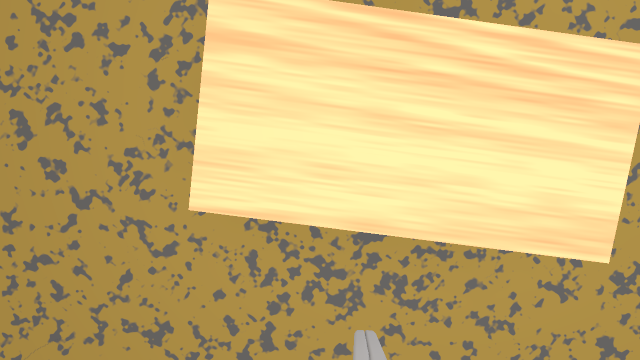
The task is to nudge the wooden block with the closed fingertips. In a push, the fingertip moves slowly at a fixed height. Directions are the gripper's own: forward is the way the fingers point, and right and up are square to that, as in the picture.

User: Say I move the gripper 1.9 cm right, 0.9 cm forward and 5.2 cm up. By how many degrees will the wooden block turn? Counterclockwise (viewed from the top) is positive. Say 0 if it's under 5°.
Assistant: 14

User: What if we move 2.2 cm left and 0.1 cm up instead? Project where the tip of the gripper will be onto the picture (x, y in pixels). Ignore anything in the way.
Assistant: (296, 332)

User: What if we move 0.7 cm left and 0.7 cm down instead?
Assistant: (342, 354)

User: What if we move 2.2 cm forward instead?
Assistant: (357, 296)

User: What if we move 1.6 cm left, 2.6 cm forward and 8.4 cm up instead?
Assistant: (319, 60)

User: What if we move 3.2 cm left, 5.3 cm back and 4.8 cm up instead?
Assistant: (214, 290)

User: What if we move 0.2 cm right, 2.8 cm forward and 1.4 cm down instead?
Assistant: (358, 319)

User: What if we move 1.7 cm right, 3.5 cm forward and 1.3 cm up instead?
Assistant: (398, 251)
